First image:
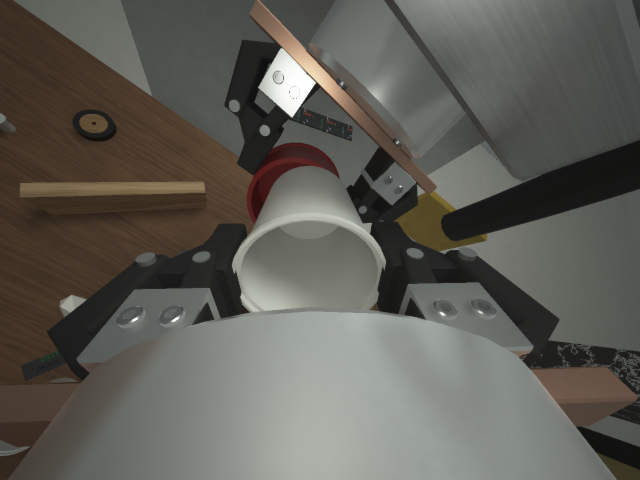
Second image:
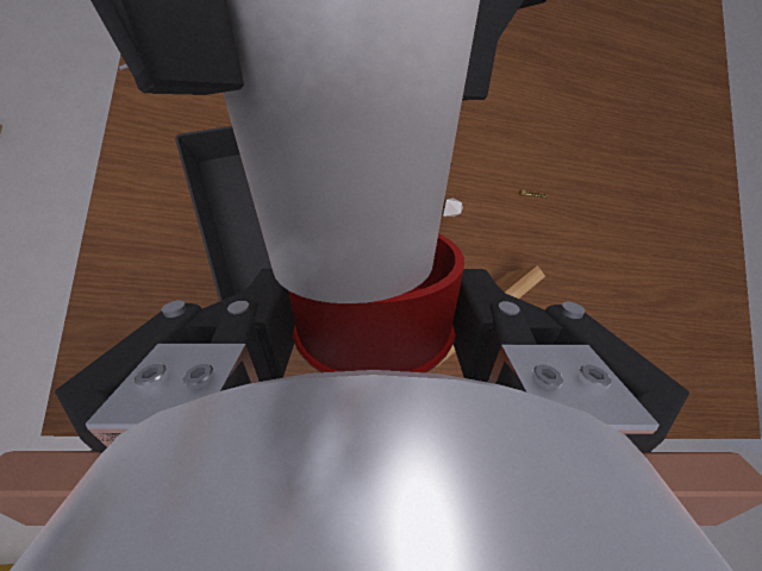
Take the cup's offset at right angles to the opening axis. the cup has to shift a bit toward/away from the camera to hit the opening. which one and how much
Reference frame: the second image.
away, 4 mm
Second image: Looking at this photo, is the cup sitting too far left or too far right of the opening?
It's sitting too far left.
